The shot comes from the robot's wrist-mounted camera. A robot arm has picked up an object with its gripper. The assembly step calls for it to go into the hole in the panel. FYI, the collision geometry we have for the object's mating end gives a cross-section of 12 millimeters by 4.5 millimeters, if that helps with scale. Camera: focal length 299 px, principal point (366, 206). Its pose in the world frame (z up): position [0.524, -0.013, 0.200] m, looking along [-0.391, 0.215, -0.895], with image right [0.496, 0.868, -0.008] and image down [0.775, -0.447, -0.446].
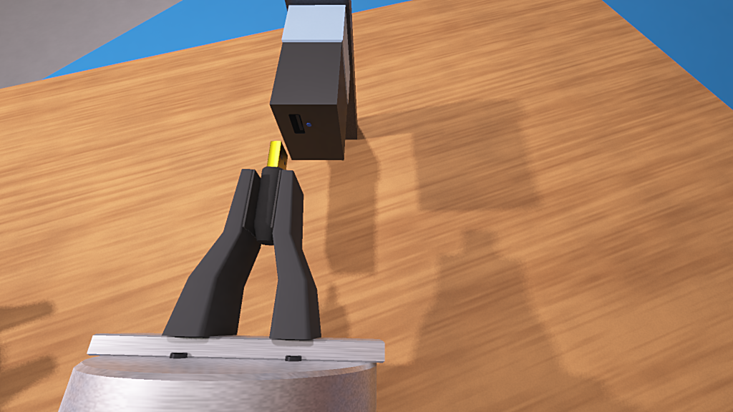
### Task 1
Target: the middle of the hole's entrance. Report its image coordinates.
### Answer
(297, 124)

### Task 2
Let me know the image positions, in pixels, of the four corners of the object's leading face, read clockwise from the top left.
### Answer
(270, 140), (281, 140), (288, 155), (278, 155)

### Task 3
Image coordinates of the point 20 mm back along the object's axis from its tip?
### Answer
(273, 191)

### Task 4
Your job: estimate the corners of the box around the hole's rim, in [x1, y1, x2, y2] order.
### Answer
[288, 114, 305, 133]

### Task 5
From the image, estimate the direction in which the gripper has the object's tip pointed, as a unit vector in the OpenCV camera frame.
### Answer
[0.02, -0.94, 0.34]

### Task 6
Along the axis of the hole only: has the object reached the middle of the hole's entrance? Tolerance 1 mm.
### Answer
No

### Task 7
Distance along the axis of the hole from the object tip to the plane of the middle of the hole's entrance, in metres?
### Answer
0.014 m

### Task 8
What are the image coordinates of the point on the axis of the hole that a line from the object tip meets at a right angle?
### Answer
(293, 149)

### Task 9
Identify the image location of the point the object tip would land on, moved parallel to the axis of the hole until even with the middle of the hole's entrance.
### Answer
(284, 123)

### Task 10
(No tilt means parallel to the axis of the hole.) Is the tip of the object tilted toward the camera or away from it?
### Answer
toward

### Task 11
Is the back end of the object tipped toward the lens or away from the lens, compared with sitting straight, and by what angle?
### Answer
Away from the lens, 6°

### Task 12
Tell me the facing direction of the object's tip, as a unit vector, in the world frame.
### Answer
[-0.85, 0.51, 0.11]

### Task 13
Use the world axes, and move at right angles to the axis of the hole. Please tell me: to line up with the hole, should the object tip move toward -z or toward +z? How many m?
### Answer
0.000 m

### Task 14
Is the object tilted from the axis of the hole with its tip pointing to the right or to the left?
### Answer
Left

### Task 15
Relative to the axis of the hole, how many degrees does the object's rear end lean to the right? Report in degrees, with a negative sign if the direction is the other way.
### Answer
2

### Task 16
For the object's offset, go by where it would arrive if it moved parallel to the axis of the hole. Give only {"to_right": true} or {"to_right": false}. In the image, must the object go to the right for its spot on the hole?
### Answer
{"to_right": true}

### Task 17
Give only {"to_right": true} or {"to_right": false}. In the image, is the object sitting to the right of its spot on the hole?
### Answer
{"to_right": false}

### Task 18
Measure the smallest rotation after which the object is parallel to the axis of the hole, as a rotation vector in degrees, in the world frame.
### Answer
[-3, -5, 1]

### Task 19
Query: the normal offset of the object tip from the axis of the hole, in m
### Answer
0.006
